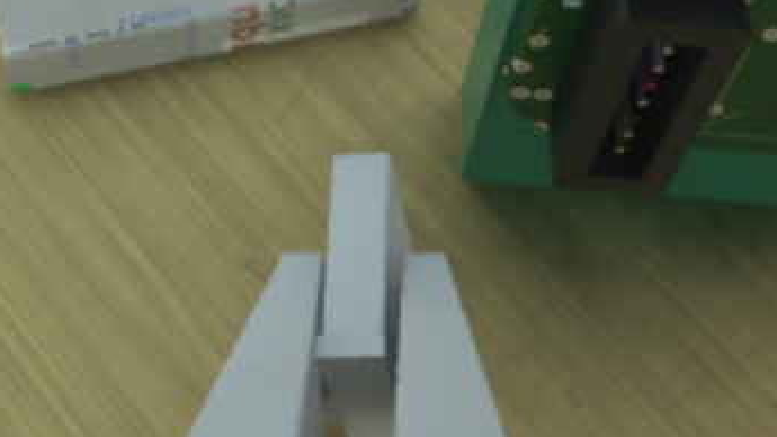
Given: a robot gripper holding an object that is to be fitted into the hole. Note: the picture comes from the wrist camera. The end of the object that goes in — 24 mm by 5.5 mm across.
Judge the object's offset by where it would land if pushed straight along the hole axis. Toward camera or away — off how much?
14 mm away from the camera.
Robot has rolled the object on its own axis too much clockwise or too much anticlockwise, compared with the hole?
anticlockwise
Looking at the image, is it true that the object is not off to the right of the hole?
Yes
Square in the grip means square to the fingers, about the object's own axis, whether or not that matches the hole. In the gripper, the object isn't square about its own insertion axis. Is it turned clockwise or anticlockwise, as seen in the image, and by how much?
anticlockwise, 5°
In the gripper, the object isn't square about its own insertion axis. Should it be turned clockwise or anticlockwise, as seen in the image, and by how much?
clockwise, 5°
